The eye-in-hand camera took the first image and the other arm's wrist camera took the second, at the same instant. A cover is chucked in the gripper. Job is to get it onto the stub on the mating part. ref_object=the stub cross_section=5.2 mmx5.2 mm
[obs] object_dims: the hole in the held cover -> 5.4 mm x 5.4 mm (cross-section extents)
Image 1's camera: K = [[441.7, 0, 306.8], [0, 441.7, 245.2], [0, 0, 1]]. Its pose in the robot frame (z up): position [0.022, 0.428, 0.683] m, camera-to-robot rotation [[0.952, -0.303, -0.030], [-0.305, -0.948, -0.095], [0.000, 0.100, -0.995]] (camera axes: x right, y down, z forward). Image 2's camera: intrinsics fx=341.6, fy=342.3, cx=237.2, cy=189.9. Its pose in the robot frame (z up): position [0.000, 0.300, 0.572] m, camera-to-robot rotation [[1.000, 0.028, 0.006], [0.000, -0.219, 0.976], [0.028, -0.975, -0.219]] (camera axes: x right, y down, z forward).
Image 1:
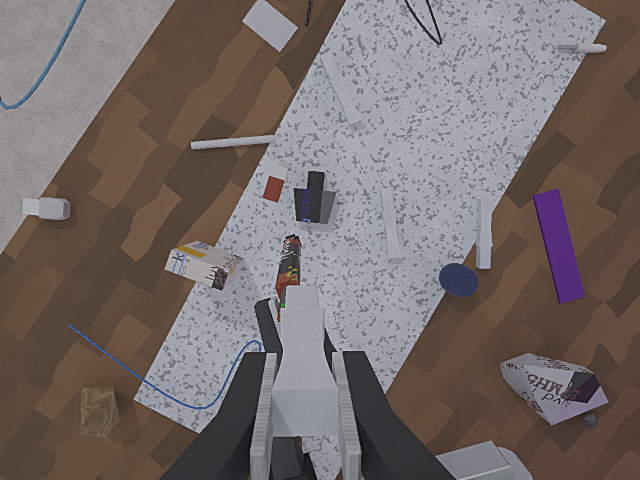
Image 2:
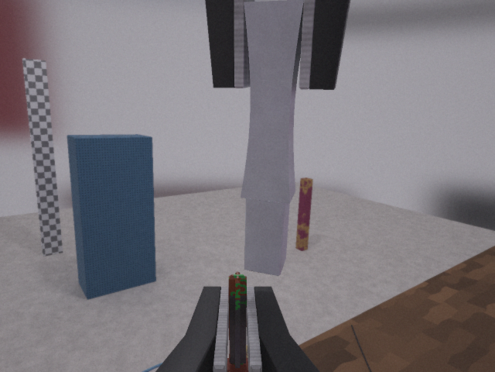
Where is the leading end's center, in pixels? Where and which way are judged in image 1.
(301, 299)
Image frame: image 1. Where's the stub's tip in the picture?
(284, 319)
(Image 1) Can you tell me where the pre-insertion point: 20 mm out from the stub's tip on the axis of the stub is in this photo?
(281, 343)
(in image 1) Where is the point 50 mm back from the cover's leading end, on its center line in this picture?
(303, 367)
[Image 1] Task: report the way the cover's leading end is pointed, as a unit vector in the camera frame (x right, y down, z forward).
[-0.02, -0.21, 0.98]
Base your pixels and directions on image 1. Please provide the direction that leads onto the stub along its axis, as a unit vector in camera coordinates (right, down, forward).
[-0.01, -0.22, 0.98]
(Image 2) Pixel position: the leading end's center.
(265, 264)
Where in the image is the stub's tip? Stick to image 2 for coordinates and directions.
(237, 274)
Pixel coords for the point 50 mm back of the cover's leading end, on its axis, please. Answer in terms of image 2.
(273, 90)
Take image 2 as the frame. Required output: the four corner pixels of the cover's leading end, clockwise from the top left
(252, 252), (286, 258), (279, 276), (243, 270)
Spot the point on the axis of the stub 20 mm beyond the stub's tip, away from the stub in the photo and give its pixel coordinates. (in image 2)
(237, 210)
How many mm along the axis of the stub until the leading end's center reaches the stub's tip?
0 mm
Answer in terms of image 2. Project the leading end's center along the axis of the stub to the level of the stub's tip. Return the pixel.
(265, 264)
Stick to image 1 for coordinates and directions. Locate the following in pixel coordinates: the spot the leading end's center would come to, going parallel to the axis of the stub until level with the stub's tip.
(301, 299)
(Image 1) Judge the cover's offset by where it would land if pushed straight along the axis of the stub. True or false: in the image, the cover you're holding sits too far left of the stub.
False
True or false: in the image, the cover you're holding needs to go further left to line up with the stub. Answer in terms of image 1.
True
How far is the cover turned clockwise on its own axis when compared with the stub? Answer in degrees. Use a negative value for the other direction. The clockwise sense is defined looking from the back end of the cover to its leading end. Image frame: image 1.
17
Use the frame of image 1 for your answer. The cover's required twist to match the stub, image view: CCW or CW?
CCW
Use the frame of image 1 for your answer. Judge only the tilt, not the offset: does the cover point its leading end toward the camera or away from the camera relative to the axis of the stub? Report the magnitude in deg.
0 deg
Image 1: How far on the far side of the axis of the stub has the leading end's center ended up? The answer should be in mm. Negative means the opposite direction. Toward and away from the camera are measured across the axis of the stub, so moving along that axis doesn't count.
-8
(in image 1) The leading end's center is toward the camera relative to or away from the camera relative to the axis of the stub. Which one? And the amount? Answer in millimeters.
Toward, 8 mm
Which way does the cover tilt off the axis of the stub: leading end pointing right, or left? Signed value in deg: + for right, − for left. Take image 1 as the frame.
-1
